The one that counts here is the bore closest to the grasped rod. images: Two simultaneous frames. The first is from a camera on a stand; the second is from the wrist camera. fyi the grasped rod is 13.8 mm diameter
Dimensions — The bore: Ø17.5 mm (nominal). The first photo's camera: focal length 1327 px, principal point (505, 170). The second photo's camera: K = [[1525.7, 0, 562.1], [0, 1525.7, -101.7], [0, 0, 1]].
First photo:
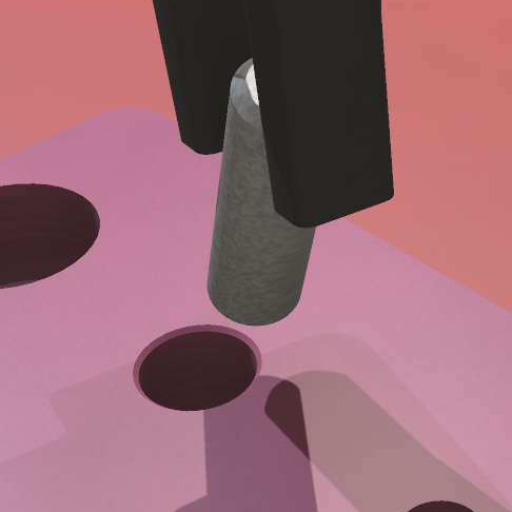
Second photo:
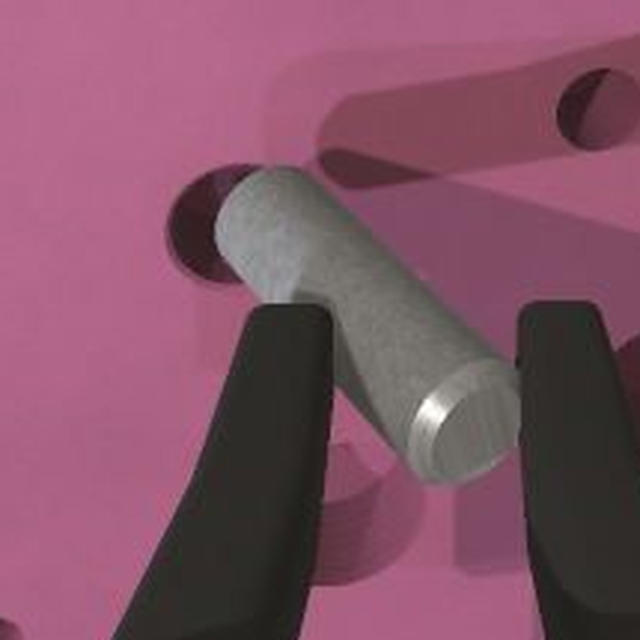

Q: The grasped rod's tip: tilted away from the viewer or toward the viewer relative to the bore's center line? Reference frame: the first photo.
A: Away
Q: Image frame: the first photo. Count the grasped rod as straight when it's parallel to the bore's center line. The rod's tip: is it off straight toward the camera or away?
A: Away, by 20°.
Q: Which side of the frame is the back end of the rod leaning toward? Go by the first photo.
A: Right
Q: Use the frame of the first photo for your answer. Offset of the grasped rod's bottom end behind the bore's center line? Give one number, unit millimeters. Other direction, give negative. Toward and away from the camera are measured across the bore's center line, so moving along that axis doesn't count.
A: 1.5
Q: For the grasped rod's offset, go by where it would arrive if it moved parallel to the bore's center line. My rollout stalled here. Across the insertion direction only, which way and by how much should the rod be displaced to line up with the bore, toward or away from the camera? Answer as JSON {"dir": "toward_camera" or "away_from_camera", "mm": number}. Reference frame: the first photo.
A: {"dir": "toward_camera", "mm": 1.5}
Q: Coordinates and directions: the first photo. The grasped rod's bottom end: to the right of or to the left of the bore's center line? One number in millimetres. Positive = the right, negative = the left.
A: 9.2
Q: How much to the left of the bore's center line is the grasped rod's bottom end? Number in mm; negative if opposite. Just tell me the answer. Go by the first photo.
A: -9.2
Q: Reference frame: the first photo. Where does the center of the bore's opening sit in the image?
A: (197, 366)
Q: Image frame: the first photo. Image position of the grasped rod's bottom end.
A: (253, 291)
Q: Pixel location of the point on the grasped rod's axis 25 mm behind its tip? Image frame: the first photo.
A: (270, 192)
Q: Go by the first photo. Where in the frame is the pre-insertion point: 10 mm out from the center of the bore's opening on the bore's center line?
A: (191, 315)
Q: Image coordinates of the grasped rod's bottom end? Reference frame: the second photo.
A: (263, 211)
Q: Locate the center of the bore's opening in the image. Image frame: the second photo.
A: (241, 228)
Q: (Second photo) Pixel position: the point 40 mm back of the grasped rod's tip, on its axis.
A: (439, 392)
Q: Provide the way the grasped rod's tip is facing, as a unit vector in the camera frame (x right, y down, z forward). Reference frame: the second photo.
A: [-0.59, -0.30, 0.75]
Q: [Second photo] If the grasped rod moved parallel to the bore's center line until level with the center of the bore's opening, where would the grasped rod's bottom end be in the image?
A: (255, 163)
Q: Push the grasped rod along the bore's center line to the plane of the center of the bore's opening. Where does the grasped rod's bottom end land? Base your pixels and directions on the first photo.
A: (258, 351)
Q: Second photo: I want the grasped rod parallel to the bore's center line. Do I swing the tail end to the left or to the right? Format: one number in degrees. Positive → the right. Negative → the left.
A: -21
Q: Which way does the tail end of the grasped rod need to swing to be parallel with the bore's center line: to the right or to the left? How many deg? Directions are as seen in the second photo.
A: Left, 21°
